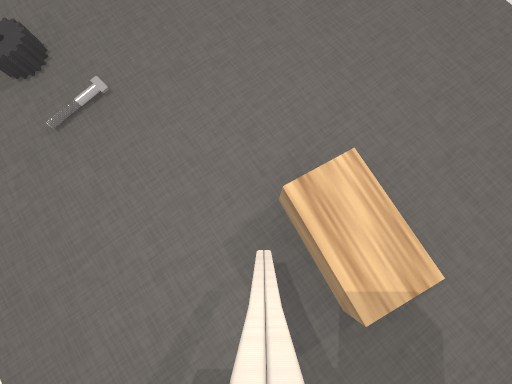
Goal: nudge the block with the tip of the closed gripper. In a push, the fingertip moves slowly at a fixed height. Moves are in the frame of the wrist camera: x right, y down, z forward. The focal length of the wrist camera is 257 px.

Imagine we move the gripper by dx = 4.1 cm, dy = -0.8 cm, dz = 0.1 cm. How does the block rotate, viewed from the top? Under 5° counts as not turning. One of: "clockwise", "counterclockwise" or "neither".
neither

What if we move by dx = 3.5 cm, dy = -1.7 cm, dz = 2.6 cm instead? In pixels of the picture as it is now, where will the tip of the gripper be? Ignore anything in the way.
(322, 213)

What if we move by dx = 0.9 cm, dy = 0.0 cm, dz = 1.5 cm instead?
(279, 246)

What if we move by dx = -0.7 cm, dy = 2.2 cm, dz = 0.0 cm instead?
(249, 299)

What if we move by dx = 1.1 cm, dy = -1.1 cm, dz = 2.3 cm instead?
(282, 224)
